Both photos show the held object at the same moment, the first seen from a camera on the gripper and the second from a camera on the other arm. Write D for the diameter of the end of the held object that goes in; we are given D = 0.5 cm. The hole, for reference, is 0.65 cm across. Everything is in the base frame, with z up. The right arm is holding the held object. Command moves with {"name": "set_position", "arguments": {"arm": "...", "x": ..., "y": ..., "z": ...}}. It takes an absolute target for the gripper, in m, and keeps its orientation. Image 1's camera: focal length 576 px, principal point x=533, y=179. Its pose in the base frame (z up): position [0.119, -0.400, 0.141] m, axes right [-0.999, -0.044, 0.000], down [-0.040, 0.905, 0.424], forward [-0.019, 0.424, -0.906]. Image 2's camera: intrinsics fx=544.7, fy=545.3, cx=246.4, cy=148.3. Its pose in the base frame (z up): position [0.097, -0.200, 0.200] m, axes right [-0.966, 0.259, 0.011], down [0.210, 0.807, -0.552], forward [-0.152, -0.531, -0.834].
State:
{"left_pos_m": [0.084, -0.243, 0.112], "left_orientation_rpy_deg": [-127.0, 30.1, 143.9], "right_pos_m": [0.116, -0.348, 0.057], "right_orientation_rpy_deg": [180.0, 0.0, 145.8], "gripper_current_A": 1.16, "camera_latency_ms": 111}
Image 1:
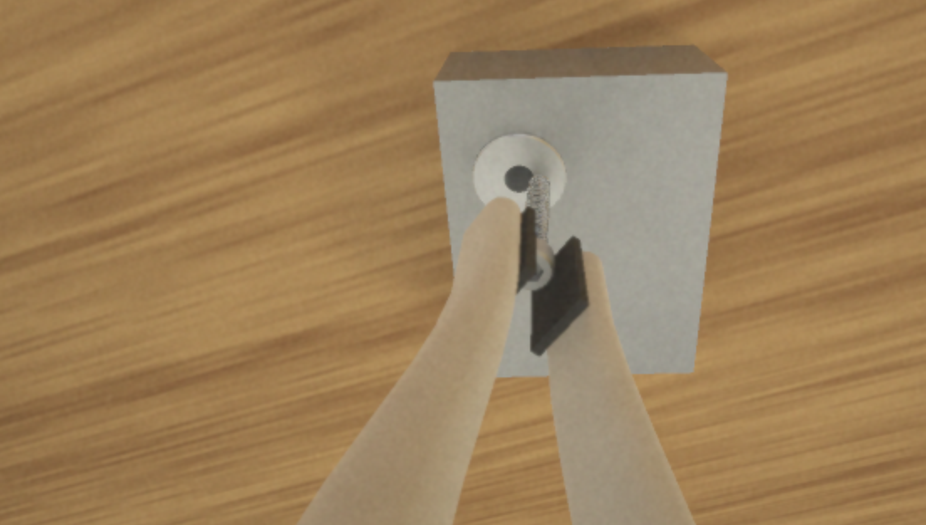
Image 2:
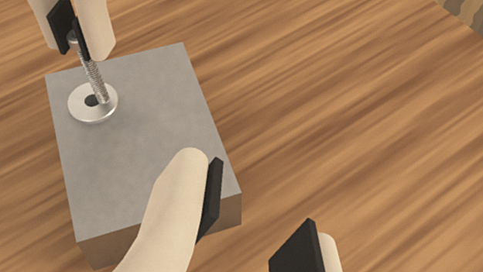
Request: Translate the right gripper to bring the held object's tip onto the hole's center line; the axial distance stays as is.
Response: {"name": "set_position", "arguments": {"arm": "right", "x": 0.121, "y": -0.349, "z": 0.057}}

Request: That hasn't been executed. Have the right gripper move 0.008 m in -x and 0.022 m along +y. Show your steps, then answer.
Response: Now at [0.116, -0.348, 0.057]
Move by [-0.008, 0.022, 0.000]
x: 0.116 - 0.008 = 0.108
y: -0.348 + 0.022 = -0.326
z: 0.057 + 0.000 = 0.057
Final answer: {"name": "set_position", "arguments": {"arm": "right", "x": 0.108, "y": -0.326, "z": 0.057}}
